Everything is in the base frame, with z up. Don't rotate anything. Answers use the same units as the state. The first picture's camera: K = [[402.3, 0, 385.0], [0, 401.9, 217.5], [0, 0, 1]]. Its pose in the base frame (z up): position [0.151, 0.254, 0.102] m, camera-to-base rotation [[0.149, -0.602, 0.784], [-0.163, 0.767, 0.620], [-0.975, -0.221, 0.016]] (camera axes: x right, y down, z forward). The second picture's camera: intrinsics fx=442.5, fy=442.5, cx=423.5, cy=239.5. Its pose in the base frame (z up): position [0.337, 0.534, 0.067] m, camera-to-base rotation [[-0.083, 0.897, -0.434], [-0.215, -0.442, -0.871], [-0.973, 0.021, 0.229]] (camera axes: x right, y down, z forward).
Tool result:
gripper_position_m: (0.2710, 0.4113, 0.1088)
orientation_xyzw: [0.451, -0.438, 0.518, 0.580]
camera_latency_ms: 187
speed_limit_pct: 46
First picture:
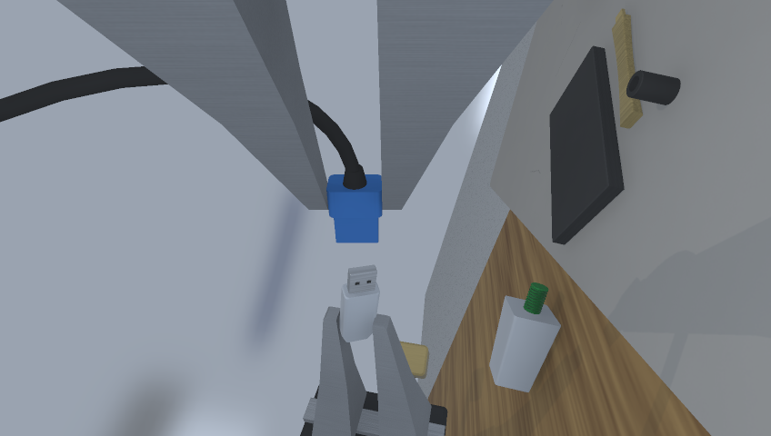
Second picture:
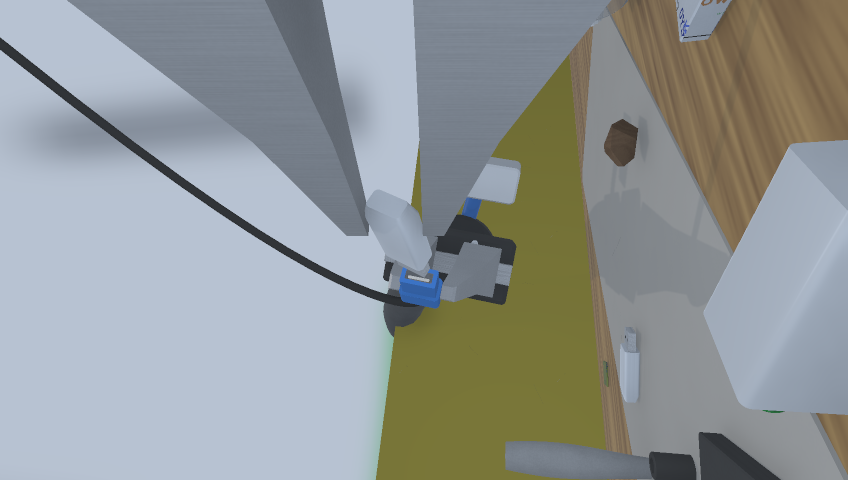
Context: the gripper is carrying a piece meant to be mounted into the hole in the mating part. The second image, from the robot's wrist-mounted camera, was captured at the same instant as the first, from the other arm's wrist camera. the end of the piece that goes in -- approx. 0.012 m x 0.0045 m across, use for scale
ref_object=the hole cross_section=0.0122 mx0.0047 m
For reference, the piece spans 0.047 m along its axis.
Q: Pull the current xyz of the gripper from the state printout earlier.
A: (0.2710, 0.4113, 0.1088)
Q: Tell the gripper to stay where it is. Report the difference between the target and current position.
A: (0.0000, 0.0000, 0.0000)
